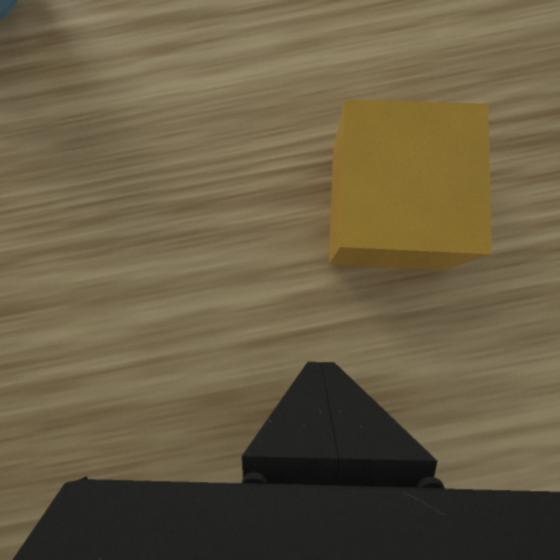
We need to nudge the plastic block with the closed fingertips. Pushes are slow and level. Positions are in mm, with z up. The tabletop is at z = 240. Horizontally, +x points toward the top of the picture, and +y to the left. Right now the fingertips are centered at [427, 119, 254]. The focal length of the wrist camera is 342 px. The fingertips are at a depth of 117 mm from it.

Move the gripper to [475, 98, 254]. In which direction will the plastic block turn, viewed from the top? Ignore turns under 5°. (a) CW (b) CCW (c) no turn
c

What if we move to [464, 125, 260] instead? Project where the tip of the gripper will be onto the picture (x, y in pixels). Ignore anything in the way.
[302, 267]
